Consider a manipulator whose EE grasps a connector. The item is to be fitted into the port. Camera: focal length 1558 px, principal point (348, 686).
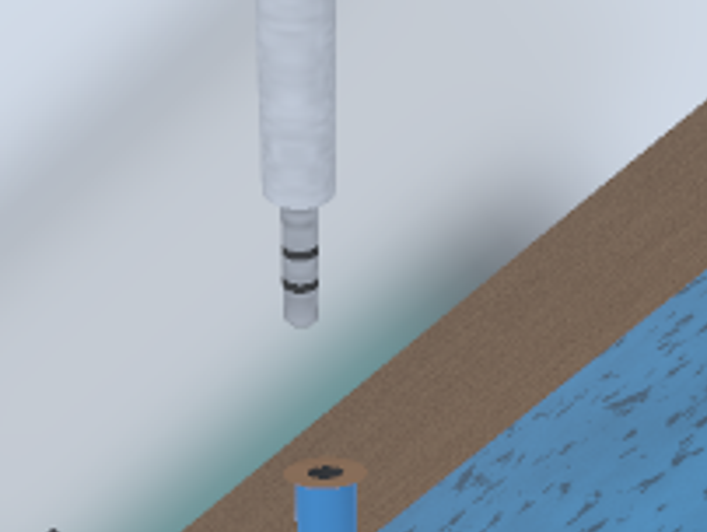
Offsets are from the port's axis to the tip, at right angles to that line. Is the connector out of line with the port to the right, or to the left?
left

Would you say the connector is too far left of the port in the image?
Yes

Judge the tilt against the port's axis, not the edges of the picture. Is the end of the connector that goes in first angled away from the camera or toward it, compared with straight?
away

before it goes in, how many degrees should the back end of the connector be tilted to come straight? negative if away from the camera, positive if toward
-18°
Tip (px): (301, 320)
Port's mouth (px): (325, 472)
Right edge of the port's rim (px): (343, 472)
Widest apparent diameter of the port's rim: 36 px
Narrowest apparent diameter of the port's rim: 13 px
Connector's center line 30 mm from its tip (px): (295, 16)
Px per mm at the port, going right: 9.7
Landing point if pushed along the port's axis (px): (306, 474)
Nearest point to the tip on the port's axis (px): (321, 319)
